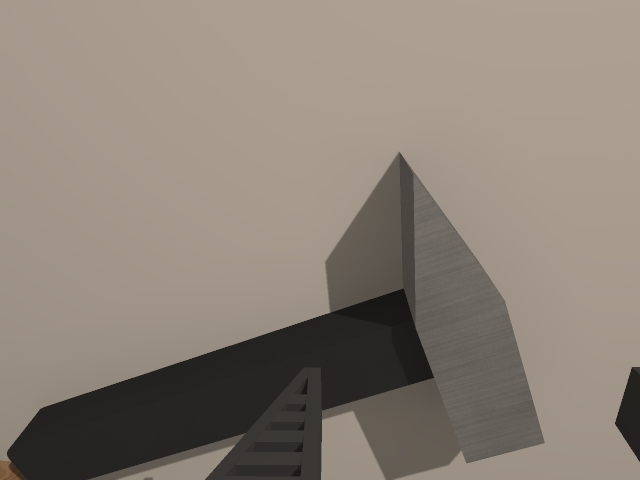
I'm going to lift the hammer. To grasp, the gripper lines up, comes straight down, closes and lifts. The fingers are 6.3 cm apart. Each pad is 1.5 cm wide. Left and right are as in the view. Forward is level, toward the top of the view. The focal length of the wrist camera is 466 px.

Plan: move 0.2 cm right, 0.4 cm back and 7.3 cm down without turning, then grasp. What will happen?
It swings in the fingers, since they grip too far from its center of mass.

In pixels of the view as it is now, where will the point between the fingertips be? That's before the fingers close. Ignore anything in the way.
[419, 261]

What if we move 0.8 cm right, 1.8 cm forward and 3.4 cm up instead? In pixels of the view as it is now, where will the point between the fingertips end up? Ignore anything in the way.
[622, 475]

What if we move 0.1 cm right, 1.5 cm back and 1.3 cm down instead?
[451, 407]

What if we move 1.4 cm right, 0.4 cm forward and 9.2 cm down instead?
[442, 222]

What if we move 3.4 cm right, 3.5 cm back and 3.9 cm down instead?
[530, 397]
